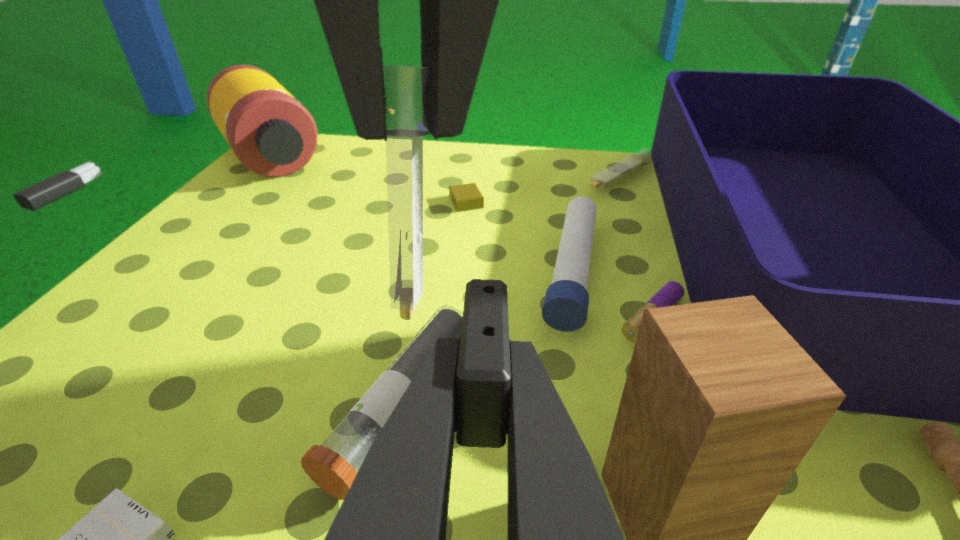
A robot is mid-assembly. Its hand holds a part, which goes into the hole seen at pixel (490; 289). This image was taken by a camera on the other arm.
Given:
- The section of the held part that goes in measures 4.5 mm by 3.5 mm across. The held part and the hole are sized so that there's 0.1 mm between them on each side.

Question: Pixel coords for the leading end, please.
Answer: (407, 316)

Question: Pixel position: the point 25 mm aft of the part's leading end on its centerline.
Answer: (406, 233)

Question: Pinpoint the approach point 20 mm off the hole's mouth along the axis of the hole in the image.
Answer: (492, 231)

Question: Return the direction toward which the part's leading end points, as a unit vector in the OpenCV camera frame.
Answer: [-0.04, 0.92, 0.38]

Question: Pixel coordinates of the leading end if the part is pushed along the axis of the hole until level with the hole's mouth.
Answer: (407, 317)

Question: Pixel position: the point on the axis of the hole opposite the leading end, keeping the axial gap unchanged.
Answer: (490, 288)

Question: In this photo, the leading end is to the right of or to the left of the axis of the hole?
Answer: left

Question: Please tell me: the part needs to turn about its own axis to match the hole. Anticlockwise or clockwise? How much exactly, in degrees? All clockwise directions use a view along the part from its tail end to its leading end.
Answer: Hard to tell from this view: probably between 10° clockwise and 20° anticlockwise. A closer look or another angle would help.

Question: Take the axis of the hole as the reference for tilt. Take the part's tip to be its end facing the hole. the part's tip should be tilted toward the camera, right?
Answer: no

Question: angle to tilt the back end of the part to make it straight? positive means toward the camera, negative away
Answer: +5°

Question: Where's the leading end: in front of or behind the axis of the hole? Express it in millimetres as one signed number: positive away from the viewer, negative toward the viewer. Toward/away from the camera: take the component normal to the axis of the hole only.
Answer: -16.0

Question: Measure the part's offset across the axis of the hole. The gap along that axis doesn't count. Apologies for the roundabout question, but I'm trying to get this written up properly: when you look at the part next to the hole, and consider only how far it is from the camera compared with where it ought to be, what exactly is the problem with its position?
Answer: It's too close to the camera

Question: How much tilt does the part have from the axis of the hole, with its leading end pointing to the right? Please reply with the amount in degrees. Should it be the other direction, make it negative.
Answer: -1
